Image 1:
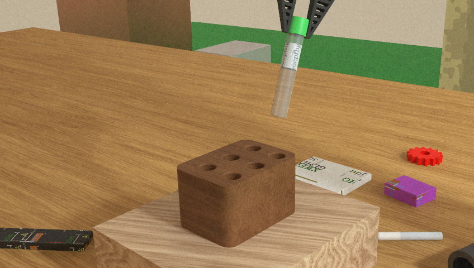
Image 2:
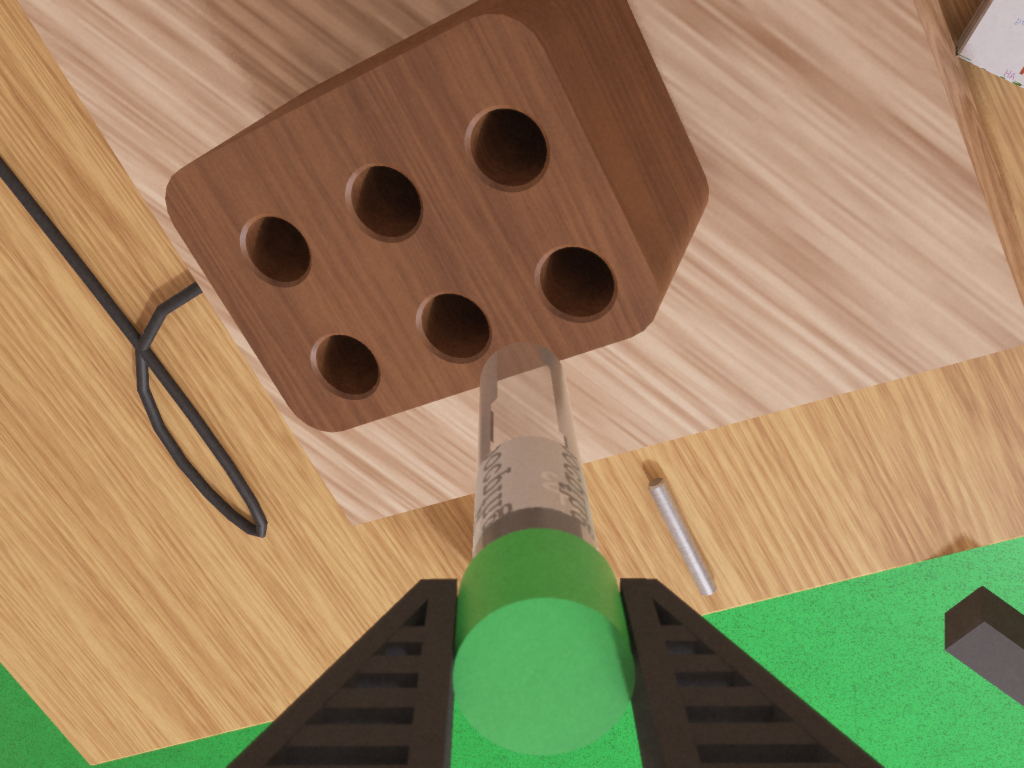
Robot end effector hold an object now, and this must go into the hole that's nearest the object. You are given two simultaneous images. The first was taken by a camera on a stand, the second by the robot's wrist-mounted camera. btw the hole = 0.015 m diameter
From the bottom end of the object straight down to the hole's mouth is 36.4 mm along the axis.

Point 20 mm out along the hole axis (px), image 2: [546, 331]
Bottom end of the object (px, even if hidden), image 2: [522, 381]
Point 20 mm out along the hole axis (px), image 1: [276, 134]
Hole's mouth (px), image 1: [276, 155]
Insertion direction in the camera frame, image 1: [0.03, 0.94, 0.34]
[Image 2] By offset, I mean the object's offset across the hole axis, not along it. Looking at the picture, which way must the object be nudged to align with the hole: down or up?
Up
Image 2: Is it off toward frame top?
No
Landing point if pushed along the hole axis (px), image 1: [278, 155]
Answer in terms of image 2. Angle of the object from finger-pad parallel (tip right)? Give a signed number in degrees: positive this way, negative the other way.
0
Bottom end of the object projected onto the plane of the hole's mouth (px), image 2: [579, 289]
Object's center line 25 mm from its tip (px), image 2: [526, 435]
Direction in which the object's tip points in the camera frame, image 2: [-0.01, -0.32, 0.95]
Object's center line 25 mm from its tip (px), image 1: [284, 89]
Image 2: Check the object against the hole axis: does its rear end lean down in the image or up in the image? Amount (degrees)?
Up, 12°
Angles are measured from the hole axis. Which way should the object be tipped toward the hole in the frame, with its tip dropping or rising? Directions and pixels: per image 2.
rising
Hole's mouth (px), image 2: [575, 284]
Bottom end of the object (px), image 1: [278, 117]
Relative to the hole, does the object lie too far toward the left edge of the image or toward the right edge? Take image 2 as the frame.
It lies too far toward the right edge.
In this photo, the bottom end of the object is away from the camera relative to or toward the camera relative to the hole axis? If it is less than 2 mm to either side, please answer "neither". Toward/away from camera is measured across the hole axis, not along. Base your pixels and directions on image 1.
neither
